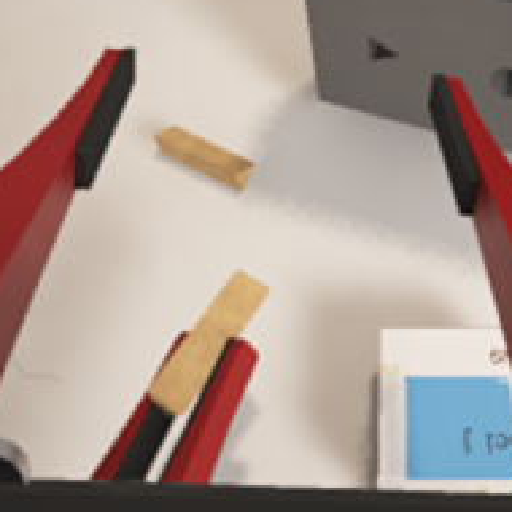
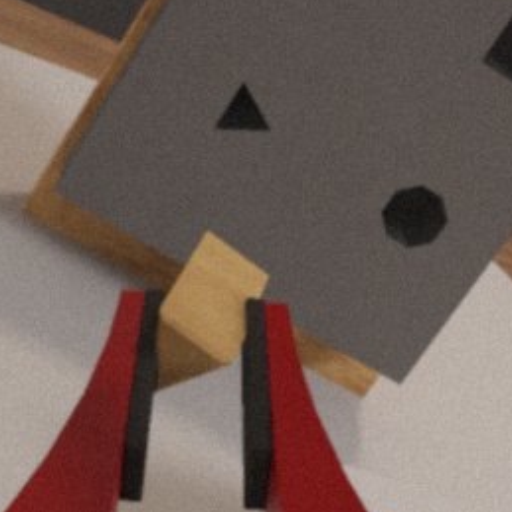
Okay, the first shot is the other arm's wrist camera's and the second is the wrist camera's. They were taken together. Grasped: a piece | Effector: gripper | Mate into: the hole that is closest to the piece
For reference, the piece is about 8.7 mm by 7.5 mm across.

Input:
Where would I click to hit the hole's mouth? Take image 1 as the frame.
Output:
(379, 51)
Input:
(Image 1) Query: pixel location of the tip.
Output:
(255, 283)
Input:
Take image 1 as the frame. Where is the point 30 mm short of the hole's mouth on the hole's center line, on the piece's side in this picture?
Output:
(334, 144)
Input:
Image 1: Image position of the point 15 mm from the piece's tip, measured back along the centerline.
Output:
(211, 345)
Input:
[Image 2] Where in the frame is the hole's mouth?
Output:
(242, 113)
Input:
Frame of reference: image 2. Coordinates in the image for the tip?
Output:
(226, 268)
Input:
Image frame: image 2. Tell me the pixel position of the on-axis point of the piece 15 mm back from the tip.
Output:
(204, 310)
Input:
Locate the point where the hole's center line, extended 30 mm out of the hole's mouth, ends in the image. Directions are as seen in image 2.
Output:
(244, 172)
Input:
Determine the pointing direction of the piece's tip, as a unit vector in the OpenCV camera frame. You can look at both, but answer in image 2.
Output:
[0.07, -0.27, 0.96]
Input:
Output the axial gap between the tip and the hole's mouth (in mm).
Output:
66.8
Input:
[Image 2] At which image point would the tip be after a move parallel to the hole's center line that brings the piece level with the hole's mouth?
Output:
(227, 110)
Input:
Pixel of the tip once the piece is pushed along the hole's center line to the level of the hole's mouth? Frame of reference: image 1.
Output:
(370, 51)
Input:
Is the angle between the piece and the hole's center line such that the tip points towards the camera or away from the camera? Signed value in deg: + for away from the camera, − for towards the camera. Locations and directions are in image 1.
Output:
-3
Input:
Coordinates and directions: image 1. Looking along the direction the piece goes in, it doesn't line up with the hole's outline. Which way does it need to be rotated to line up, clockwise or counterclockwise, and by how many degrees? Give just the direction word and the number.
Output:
clockwise 26
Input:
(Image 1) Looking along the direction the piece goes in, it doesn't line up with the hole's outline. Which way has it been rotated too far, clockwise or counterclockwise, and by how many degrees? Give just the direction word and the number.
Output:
counterclockwise 26
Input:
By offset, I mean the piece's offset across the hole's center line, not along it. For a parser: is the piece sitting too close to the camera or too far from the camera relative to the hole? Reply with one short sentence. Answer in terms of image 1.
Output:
It is too far from the camera.
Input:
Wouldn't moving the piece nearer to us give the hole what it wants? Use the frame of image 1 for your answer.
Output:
Yes
